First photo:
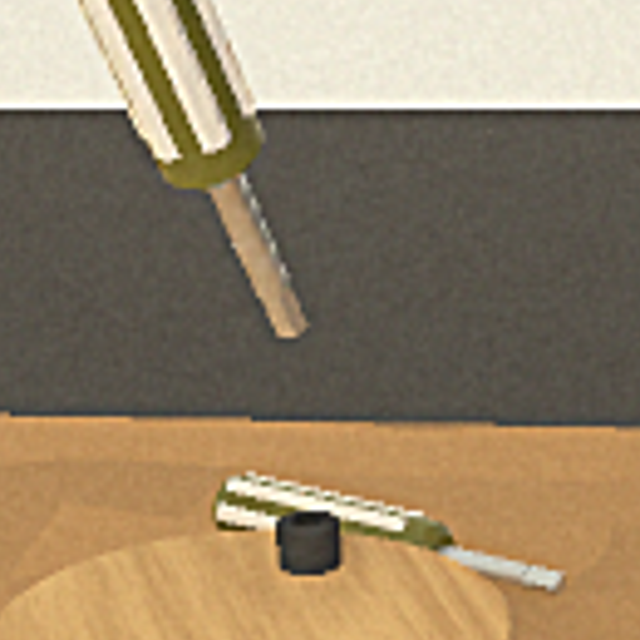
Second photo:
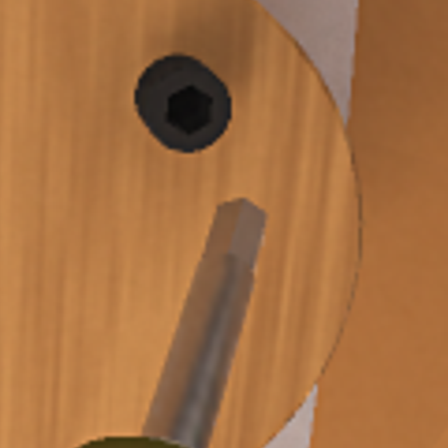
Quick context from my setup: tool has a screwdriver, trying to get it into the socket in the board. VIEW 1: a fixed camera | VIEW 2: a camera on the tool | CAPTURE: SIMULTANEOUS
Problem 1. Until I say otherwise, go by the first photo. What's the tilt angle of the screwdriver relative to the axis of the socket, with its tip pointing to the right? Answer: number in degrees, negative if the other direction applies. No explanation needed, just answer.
+16
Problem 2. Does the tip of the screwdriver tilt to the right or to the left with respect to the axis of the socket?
right
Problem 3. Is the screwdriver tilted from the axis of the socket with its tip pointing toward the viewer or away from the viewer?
away
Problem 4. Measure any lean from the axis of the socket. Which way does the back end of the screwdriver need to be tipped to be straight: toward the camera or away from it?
The back end needs to be tipped away from the camera.
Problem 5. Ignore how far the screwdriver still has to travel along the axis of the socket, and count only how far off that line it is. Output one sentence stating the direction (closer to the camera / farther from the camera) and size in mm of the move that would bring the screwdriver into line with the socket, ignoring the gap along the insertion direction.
Move it 3.5 mm farther from the camera.
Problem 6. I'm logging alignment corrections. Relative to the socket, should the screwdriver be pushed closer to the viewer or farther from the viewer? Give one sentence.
It should be pushed farther from the viewer.
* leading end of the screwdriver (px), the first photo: (291, 328)
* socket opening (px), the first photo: (307, 520)
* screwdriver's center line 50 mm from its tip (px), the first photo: (194, 111)
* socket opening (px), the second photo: (189, 110)
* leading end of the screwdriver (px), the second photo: (242, 218)
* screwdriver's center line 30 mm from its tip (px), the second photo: (182, 415)
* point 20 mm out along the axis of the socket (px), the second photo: (224, 148)
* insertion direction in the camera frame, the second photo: [0.00, -0.37, 0.93]
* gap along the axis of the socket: 37.4 mm
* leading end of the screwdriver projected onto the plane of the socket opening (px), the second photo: (173, 133)
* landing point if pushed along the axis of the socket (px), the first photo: (301, 527)
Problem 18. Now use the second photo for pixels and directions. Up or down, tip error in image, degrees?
Up 21°
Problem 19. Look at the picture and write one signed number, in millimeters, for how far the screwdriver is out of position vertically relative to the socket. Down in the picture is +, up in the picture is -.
+3.2 mm
